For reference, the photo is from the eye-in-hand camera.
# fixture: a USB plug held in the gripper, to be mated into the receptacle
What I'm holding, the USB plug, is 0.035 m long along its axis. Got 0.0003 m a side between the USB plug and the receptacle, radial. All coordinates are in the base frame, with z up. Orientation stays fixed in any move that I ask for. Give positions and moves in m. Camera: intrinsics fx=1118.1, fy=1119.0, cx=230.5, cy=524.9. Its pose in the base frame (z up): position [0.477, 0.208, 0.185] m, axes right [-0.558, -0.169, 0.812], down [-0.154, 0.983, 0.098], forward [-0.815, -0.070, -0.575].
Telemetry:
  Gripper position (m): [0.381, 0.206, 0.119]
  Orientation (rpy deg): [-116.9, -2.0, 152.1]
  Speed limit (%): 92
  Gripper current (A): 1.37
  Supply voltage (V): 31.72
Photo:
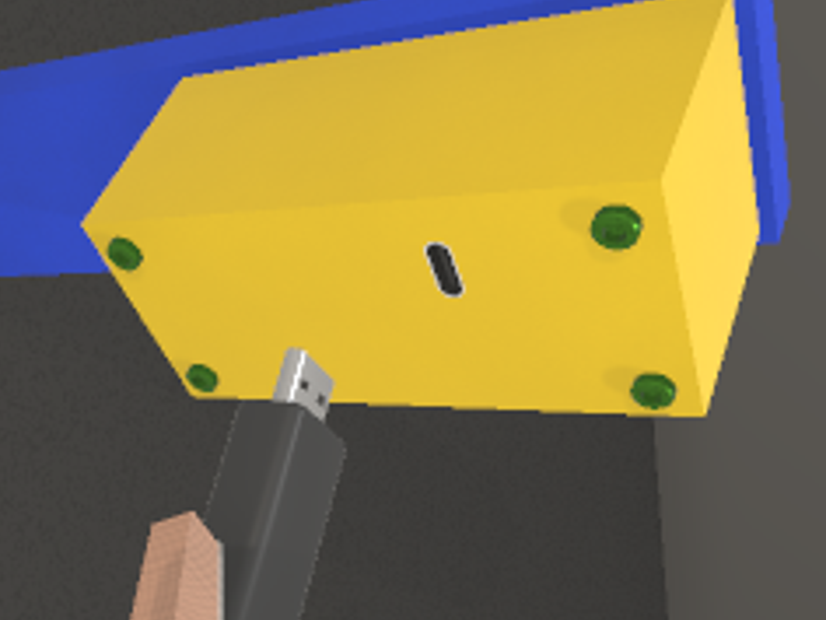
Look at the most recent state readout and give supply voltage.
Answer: 31.72 V
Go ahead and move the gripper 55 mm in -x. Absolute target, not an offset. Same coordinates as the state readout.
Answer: [0.326, 0.206, 0.119]
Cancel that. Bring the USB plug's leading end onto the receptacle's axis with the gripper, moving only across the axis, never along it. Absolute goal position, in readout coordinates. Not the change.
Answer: [0.369, 0.212, 0.120]
